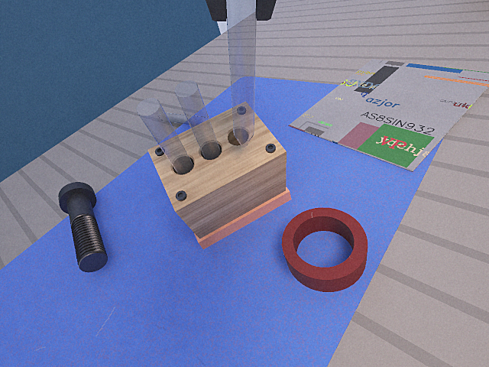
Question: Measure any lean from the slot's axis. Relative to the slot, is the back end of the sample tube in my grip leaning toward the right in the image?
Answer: Yes
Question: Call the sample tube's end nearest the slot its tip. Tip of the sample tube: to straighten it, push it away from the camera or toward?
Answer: Away
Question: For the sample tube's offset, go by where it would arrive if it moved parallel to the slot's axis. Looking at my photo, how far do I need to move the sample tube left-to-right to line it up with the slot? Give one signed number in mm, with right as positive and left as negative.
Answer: -1.9 mm
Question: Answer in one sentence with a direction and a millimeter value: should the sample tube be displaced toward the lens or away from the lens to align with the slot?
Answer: It should be displaced 12.6 mm away from the lens.
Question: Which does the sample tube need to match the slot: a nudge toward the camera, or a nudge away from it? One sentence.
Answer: It needs a nudge away from the camera.
